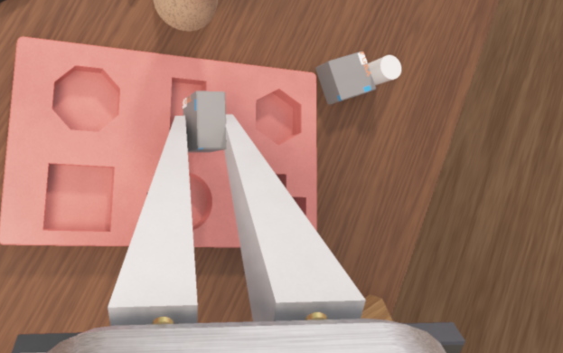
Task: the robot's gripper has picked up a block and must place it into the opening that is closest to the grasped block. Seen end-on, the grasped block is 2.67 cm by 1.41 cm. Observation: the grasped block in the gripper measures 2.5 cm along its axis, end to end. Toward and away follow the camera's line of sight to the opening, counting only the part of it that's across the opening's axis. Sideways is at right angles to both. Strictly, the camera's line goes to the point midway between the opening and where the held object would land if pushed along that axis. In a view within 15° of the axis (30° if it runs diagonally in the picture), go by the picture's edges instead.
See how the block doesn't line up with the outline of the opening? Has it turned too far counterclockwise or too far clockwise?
counterclockwise
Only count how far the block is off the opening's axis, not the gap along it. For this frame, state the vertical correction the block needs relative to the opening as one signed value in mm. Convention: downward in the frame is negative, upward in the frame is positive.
+11 mm
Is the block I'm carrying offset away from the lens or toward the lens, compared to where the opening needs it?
It's offset toward the lens.
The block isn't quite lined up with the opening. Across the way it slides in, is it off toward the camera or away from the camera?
toward
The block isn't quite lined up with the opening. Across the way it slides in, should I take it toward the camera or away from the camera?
away
